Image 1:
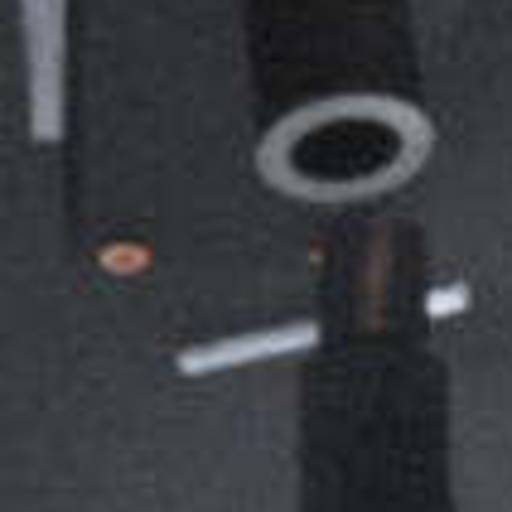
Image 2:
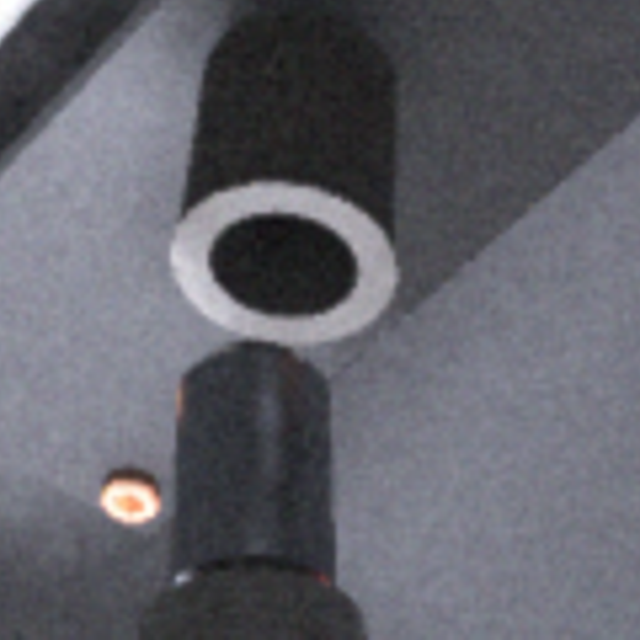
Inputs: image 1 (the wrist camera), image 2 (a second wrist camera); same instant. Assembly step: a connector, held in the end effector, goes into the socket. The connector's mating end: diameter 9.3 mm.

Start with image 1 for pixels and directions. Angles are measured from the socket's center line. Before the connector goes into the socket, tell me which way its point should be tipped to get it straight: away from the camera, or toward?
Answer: Toward
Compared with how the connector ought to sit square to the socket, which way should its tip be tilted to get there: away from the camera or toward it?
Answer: Toward it
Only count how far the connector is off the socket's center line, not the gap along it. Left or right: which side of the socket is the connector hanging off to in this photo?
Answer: right
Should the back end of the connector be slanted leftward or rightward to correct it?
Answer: It should be slanted rightward.
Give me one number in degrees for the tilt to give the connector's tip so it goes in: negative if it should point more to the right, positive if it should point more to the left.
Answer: +6.7°
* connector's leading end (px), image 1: (371, 229)
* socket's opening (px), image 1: (345, 150)
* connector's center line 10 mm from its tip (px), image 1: (372, 334)
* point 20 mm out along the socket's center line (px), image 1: (375, 361)
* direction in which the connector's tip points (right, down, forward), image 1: [0.01, -0.94, 0.34]
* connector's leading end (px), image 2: (253, 371)
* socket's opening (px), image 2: (283, 265)
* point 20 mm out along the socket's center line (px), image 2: (253, 586)
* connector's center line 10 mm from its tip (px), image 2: (253, 548)
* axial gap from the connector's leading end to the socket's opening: 7.8 mm
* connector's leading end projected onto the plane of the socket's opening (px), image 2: (265, 258)
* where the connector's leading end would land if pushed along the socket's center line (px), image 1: (360, 148)
